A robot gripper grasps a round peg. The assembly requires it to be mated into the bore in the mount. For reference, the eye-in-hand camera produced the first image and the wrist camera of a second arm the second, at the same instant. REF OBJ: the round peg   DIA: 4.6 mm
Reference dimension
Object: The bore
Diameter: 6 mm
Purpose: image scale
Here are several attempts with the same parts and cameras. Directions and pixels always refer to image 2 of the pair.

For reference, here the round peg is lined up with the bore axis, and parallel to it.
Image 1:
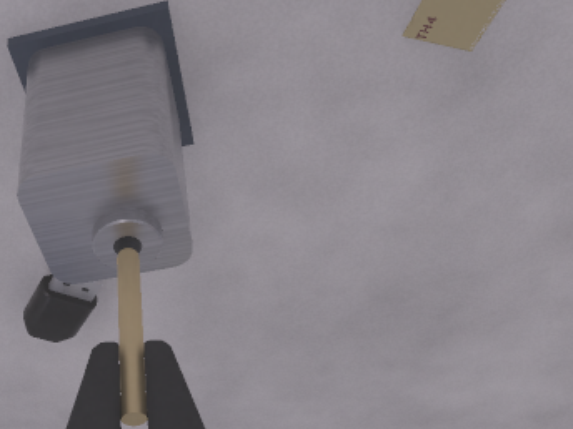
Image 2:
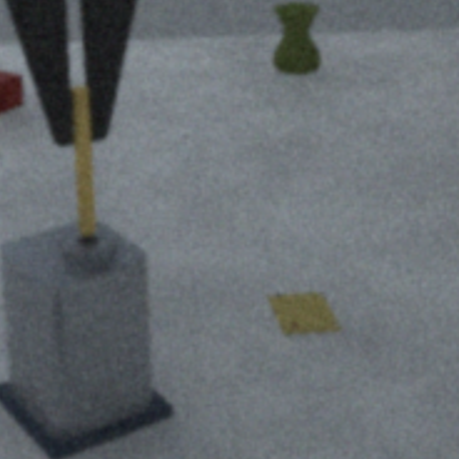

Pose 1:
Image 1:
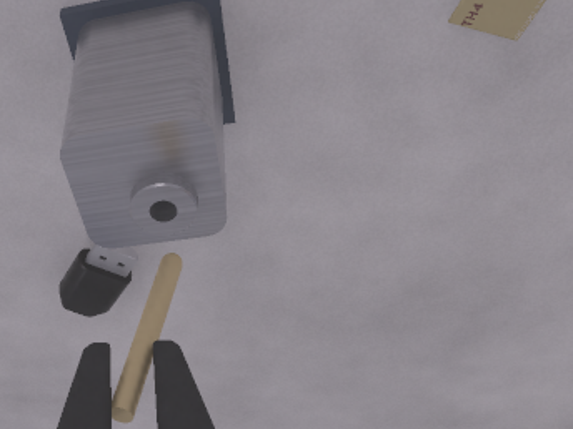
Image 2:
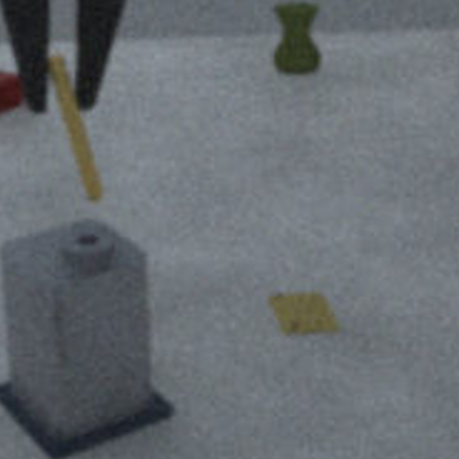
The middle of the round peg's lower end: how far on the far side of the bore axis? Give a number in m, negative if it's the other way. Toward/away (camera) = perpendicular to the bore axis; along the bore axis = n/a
-0.0010

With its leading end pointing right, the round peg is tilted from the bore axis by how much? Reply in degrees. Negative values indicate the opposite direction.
12

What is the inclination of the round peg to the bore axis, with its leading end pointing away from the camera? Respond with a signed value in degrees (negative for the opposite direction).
2

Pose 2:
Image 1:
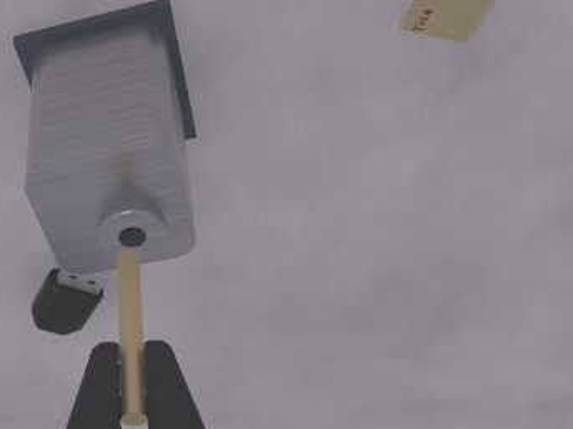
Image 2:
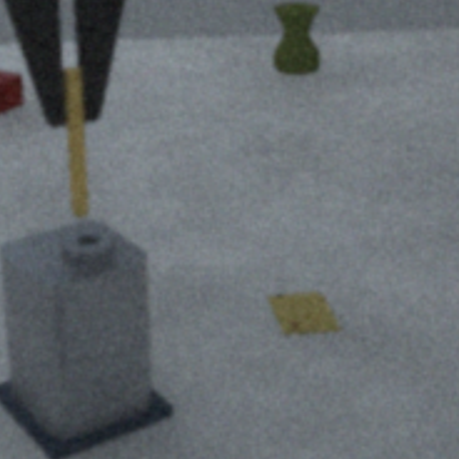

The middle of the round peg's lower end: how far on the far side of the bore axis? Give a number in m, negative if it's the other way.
0.0016

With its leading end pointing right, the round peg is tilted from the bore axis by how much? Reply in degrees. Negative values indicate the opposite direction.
0

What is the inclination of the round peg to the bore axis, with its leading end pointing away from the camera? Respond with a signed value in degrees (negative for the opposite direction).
0

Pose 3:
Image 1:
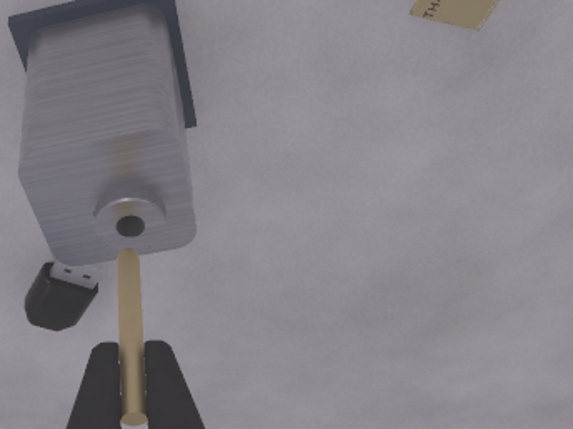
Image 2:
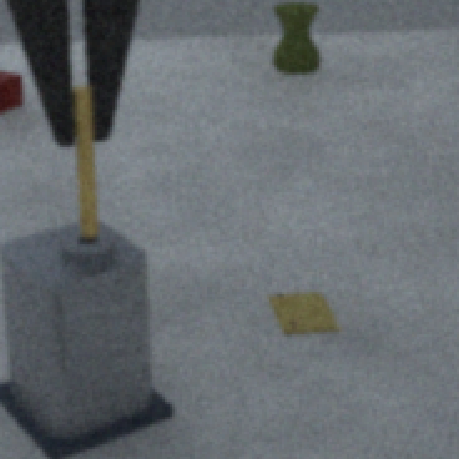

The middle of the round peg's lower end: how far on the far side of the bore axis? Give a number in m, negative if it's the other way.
-0.0043

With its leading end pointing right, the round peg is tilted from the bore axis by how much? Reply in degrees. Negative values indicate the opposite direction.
0

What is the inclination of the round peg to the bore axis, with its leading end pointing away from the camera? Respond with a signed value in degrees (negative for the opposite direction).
0
